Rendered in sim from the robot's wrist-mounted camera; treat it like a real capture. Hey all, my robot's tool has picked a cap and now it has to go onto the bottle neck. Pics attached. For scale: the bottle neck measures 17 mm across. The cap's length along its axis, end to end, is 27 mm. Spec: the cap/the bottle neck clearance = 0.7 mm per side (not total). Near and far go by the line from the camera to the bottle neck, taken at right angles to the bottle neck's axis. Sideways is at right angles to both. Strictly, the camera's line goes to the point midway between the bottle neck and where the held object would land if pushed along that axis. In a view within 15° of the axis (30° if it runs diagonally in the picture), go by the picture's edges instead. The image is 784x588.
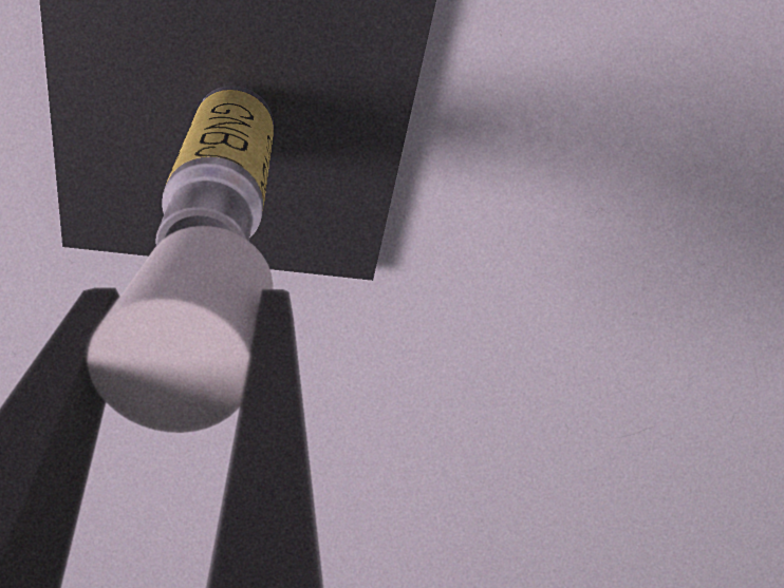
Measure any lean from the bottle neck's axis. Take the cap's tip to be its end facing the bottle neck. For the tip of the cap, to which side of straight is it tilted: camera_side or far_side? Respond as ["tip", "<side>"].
["tip", "far_side"]

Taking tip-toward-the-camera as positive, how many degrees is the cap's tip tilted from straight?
-8 degrees

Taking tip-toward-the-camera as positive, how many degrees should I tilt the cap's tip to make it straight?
8 degrees

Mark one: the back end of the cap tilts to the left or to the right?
left

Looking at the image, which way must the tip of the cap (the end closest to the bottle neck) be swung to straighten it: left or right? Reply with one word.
left

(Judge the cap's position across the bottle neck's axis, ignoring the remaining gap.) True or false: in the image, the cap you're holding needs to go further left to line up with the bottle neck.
True

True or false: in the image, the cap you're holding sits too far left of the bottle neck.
False

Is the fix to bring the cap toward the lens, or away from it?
Away from the lens, 1.9 mm.

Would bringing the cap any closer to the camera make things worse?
Yes
